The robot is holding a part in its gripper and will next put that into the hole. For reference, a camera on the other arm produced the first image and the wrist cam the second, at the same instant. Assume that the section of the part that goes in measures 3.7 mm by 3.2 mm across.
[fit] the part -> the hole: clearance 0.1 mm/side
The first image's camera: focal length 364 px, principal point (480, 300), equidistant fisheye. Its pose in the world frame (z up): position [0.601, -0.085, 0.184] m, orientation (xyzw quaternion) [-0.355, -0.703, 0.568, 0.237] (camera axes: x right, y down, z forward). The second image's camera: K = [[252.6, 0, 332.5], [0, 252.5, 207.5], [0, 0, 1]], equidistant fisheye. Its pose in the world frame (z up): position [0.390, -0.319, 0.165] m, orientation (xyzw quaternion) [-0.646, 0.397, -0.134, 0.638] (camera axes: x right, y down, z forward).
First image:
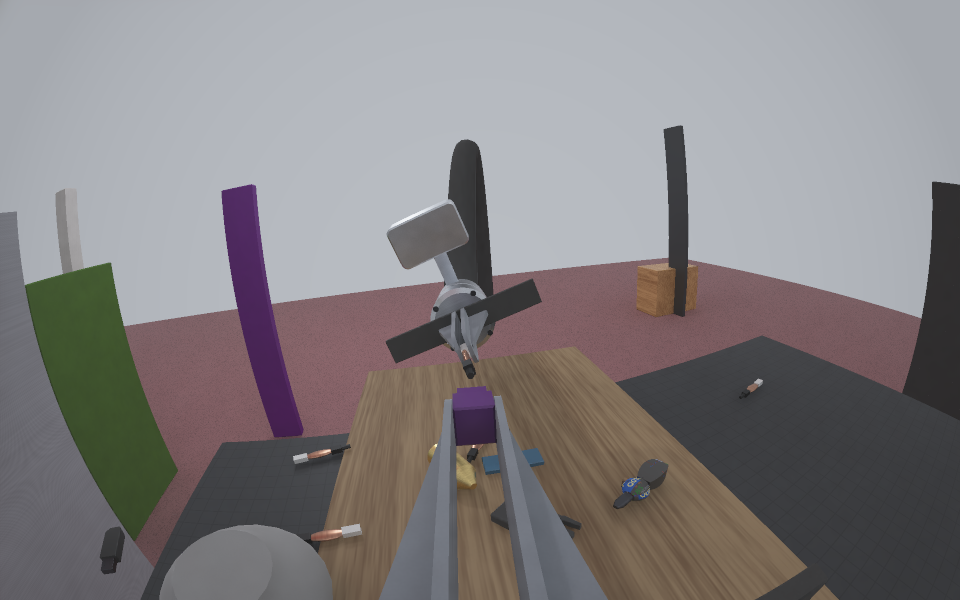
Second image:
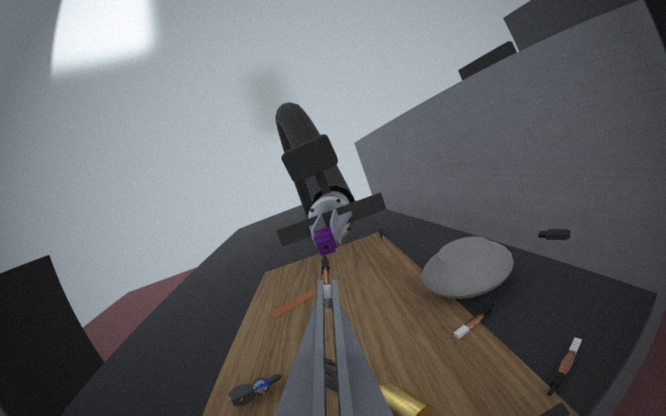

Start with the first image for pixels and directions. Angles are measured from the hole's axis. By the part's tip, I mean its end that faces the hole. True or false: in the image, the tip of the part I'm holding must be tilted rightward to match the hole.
False

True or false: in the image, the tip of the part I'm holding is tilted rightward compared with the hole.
True

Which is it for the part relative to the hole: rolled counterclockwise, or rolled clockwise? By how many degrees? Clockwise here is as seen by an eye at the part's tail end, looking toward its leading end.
Hard to tell from this view: somewhere between 42.0° clockwise and 13.0° clockwise. I'd look again from closer, or from another side.

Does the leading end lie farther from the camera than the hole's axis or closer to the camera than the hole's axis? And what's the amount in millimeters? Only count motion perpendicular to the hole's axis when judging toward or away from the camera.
3.0 mm closer

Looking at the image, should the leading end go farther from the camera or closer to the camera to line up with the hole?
Farther
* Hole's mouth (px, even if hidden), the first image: (472, 400)
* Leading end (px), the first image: (470, 375)
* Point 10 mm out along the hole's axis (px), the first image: (471, 391)
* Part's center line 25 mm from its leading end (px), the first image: (467, 360)
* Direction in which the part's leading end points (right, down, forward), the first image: [0.09, 0.11, -0.99]
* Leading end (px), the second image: (324, 257)
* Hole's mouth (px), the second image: (325, 247)
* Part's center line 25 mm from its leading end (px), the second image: (326, 276)
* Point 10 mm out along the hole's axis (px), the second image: (326, 253)
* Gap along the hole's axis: 22.6 mm
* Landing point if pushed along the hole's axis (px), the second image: (324, 244)
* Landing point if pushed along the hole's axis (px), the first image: (472, 393)

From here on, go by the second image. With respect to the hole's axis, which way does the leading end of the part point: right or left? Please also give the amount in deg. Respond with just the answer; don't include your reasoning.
1.7° left

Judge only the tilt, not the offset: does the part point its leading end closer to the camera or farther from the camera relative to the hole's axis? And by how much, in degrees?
0.4° farther
